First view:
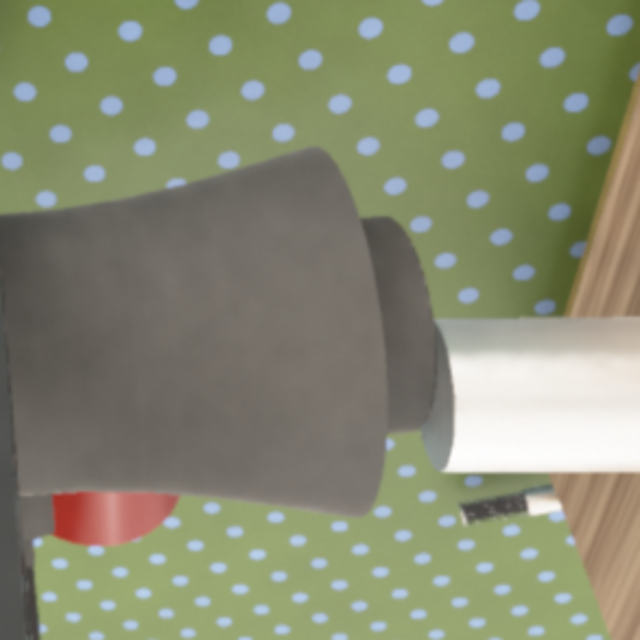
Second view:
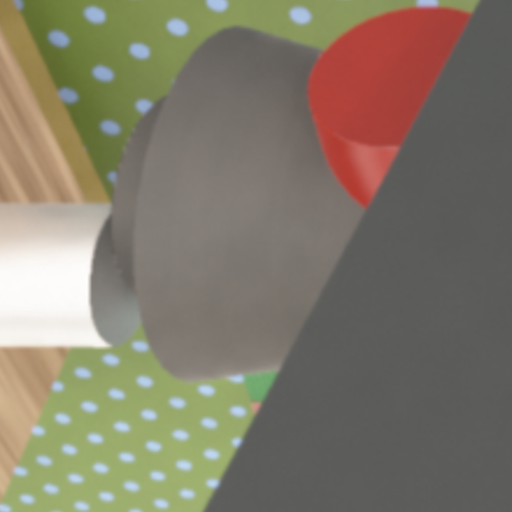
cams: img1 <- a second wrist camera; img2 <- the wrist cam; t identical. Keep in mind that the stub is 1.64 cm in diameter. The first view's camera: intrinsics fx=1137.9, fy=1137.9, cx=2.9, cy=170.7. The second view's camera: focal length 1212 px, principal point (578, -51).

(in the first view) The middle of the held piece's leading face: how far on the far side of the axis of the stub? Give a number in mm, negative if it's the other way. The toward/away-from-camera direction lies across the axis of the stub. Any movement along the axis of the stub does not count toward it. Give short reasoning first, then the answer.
The first view: leading end at (397, 322), stub at (433, 394)
The second view: leading end at (164, 194), stub at (122, 273)
Let g be the gap along the axis, d the offset away from the first view's camera, and s the offset downward in the first view
s ≈ -8.1 mm
In the first view it looks 3.4 mm out along the axis: 0.97 g + 0.25 d + 0.01 s = 3.4
In the second view it looks -9.7 mm across the axis (down is positive): -0.99 d + 0.17 s = -9.7
Solving: g = 1.4 mm, d = 8.4 mm
=> +8.4

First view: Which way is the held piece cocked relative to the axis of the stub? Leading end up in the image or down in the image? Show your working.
Leading end at (397, 322)
30 mm back along its center line: (144, 342)
If it were straight, that would be at (142, 325)
The difference has a component of 17.0 px down in the image
At about 8.43 px/mm, that's 17.0 / 8.43 = 2.0 mm
Its back end leans asin(2.0 / 30) = 4° that way, so its leading end points up in the image
=> up

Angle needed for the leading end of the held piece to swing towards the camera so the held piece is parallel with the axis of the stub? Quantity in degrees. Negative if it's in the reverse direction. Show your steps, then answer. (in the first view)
If it were straight, the held piece would be seen about 77° from end-on
It's seen about 73° from end-on
Its back end leans 77 - 73 = 4° towards the camera, so its leading end points away from the camera
=> +4

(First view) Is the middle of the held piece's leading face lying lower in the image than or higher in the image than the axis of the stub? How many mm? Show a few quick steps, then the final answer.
Leading end at (397, 322), stub at (433, 394)
Gap along the axis ≈ 1.4 mm
Pushed straight on, it lands at (409, 322)
Its miss has a component of 72.3 px up in the image
Scale that way ≈ 8.91 px/mm
Offset = 72.3 / 8.91 = 8.1 mm
=> higher, 8.1 mm
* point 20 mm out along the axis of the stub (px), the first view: (248, 395)
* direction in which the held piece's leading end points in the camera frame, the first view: [1.00, -0.08, -0.02]
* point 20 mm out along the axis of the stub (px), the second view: (286, 274)
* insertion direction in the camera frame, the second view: [-0.99, 0.03, 0.10]
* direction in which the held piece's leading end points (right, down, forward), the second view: [-0.98, -0.04, 0.17]
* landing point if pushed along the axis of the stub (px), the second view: (154, 194)
